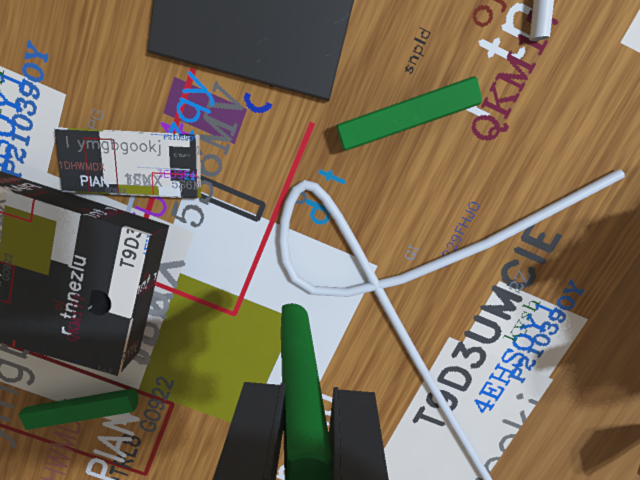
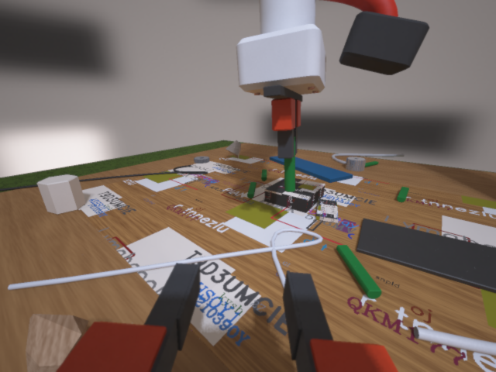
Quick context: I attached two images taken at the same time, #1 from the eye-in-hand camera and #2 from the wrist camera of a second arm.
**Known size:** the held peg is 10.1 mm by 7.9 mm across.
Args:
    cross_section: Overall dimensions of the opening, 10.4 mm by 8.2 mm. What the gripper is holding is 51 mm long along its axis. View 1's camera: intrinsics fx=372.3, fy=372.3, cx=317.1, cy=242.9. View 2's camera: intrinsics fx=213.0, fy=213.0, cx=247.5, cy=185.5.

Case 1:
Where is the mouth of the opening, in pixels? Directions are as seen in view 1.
(97, 302)

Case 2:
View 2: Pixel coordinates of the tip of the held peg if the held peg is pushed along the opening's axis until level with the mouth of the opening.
(288, 217)

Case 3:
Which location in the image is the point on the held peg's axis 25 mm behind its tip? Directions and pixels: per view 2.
(289, 165)

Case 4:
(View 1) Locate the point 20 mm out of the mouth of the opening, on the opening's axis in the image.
(61, 328)

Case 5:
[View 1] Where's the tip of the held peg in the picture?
(291, 318)

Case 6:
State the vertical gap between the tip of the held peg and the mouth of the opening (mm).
30 mm

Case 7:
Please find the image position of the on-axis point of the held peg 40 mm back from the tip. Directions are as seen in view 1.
(299, 425)

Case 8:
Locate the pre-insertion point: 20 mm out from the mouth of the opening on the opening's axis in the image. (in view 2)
(289, 176)

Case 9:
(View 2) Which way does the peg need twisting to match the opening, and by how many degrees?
Clockwise, 14.4°

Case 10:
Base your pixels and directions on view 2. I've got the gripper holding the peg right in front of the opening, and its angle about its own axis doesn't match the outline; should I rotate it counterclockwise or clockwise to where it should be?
Rotate it 14.4° clockwise.

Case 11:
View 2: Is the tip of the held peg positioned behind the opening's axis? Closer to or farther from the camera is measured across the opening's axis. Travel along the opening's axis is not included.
No

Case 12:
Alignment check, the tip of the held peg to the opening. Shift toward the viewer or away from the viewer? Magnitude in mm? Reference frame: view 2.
Away, 76 mm

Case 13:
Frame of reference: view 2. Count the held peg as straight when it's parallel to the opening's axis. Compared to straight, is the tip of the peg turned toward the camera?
No

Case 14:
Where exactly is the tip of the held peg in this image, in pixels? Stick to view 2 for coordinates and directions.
(290, 189)

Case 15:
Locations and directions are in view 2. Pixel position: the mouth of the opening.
(288, 190)

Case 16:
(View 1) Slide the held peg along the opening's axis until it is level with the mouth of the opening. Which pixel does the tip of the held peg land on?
(297, 280)

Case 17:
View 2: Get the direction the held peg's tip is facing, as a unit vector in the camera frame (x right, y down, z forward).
[0.10, 0.90, 0.43]

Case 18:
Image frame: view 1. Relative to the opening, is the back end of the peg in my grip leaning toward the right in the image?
Yes
